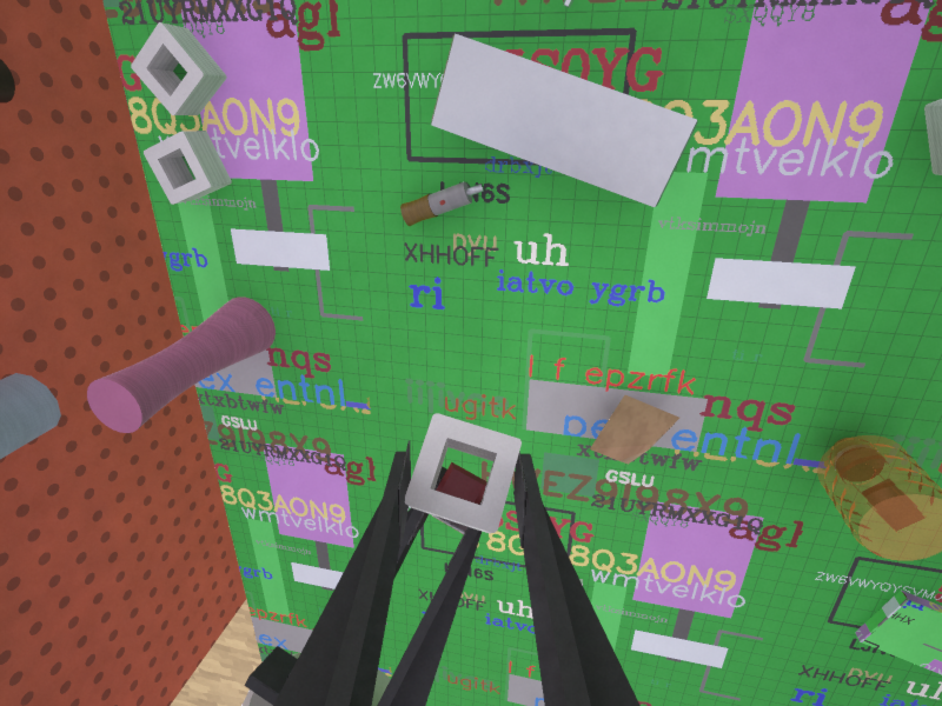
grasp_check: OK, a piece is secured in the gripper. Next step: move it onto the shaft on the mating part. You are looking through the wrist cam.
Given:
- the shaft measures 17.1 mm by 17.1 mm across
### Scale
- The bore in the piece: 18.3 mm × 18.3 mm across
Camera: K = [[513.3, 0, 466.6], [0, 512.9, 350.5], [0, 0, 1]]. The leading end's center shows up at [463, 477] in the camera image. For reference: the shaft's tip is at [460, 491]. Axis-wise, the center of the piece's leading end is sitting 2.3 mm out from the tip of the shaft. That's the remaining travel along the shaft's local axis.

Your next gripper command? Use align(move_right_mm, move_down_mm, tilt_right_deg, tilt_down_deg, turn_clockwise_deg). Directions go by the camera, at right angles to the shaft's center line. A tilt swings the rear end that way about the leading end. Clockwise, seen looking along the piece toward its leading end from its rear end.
align(-1.3, 5.1, 0, 0, 11)
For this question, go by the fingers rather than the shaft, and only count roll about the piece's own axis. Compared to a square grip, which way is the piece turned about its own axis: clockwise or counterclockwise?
clockwise
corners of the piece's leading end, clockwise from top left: [436, 424], [516, 449], [492, 534], [408, 506]
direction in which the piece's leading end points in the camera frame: [-0.02, 0.34, 0.94]
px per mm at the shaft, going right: 2.6
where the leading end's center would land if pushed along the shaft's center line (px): [463, 478]
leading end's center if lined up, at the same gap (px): [460, 491]
